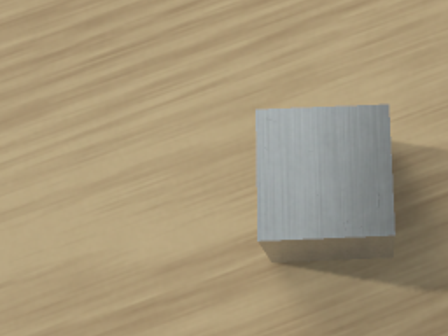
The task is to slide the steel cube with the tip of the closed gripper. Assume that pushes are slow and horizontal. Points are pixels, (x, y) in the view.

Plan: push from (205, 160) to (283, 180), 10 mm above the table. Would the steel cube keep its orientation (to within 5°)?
Yes.
